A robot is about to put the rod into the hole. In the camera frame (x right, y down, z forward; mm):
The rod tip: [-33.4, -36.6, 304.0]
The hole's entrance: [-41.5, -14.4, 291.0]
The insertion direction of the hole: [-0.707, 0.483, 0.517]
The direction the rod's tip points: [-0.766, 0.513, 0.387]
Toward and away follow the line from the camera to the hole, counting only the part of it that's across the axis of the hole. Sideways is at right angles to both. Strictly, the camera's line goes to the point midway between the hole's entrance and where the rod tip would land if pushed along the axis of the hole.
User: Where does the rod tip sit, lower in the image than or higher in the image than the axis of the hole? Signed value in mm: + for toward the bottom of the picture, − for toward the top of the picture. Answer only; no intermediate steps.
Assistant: -10
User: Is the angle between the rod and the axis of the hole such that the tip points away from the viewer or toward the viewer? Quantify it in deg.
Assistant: 8.2° toward
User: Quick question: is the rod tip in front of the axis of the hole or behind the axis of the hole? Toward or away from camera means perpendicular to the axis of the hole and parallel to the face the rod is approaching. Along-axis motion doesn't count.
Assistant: behind
